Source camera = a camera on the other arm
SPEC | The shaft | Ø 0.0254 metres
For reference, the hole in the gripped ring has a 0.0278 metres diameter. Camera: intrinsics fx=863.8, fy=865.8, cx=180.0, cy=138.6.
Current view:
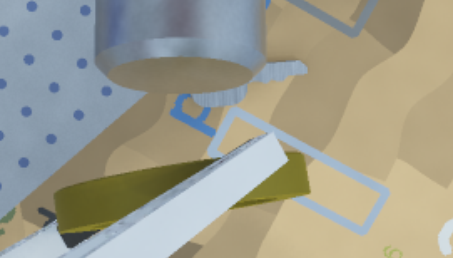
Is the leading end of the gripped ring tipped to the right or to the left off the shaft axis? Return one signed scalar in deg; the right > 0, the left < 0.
-9
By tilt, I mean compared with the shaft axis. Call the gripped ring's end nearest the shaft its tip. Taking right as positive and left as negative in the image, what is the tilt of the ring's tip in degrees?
-9°
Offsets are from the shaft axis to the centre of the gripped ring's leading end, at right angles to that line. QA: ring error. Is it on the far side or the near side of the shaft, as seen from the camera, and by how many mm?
Far side, 4.3 mm
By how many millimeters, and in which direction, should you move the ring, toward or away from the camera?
4.3 mm toward the camera
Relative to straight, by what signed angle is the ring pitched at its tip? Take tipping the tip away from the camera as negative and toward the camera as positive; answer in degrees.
+4°
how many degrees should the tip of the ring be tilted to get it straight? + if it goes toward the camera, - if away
-4°
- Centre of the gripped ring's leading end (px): (178, 174)
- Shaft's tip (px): (180, 76)
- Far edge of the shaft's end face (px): (180, 94)
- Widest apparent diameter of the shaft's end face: 145 px
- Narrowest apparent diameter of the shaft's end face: 38 px
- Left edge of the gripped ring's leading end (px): (54, 194)
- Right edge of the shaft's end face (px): (253, 76)
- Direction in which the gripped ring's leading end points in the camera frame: [-0.16, -0.98, 0.12]
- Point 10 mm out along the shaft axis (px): (180, 144)
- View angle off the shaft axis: 75°
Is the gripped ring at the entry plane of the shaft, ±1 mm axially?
No
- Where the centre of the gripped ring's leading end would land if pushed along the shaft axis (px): (178, 84)
